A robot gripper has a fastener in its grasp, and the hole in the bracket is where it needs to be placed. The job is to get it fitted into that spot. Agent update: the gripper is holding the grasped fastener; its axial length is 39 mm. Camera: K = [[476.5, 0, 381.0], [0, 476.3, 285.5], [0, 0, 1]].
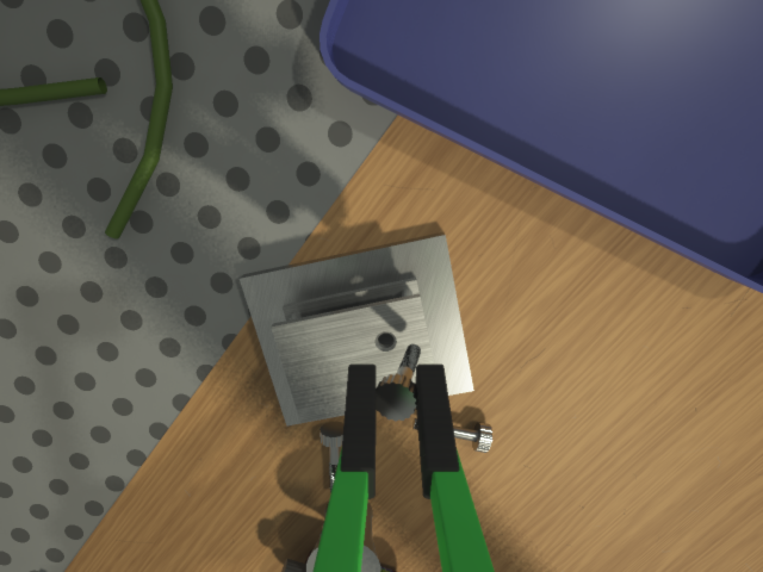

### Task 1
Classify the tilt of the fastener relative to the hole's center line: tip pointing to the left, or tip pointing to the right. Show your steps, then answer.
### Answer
Tip at (414, 350)
30 mm back along its center line: (399, 387)
If it were straight, that would be at (419, 388)
The difference has a component of 19.4 px to the left
At about 2.94 px/mm, that's 19.4 / 2.94 = 6.6 mm
Its back end leans asin(6.6 / 30) = 13° that way, so its tip points to the right
So: Right
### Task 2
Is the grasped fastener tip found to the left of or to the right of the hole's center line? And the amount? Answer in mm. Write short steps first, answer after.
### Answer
Tip at (414, 350), hole at (385, 341)
Gap along the axis ≈ 9.2 mm
Pushed straight in, it lands at (412, 340)
Its miss has a component of 26.9 px to the right
Scale that way ≈ 2.39 px/mm
Offset = 26.9 / 2.39 = 11.3 mm
So: Right, 11.3 mm
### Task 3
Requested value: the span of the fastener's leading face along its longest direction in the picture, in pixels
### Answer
14 px
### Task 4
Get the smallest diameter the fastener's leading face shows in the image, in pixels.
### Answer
13 px
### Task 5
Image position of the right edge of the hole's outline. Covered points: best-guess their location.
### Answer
(394, 341)
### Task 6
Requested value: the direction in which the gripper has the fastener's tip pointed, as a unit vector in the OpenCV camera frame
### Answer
[0.23, -0.30, 0.93]
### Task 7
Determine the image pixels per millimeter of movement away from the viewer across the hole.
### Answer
2.2
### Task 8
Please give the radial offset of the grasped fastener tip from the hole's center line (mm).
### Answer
11.2 mm
